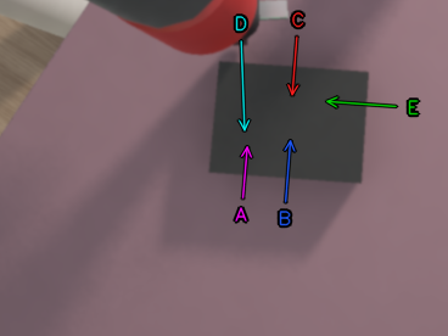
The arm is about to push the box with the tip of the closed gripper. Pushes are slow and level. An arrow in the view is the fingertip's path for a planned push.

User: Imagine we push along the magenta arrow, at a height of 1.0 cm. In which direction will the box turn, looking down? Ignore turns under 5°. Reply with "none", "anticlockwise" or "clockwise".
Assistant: clockwise
